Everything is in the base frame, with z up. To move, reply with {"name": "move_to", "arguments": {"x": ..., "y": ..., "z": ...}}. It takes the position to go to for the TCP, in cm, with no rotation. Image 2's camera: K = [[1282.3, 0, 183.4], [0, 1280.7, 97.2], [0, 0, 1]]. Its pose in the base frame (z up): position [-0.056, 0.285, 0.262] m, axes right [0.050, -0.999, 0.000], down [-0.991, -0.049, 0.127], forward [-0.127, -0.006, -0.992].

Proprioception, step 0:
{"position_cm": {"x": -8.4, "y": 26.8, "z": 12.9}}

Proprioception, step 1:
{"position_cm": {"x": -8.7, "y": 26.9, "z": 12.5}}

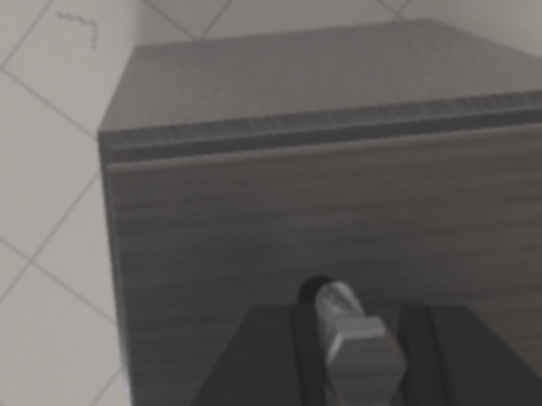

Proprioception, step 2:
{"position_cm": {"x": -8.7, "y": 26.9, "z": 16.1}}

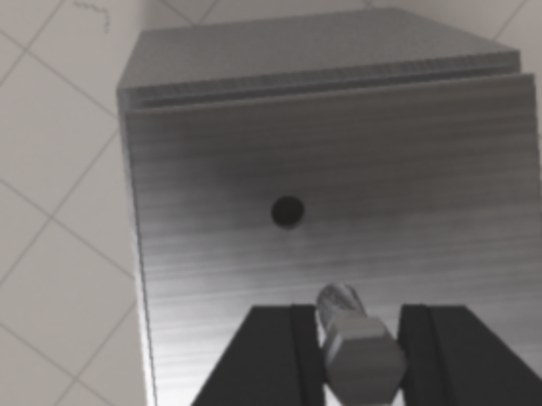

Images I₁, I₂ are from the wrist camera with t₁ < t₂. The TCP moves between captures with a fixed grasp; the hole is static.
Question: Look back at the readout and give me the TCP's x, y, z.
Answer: {"x": -8.7, "y": 26.9, "z": 16.1}
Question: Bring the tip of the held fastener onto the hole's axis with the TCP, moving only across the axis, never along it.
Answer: {"name": "move_to", "arguments": {"x": -8.7, "y": 27.0, "z": 16.1}}
